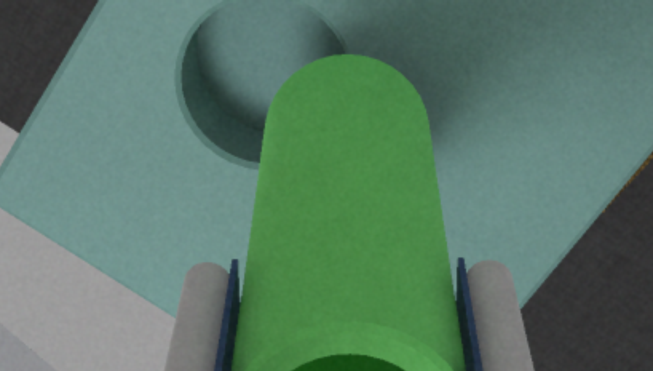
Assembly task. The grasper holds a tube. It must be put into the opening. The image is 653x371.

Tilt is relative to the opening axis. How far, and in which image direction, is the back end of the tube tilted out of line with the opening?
4° to the right

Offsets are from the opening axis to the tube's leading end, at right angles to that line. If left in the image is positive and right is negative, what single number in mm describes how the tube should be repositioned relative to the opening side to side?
+12.2 mm

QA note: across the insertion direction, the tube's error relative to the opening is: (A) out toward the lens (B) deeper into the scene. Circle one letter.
B
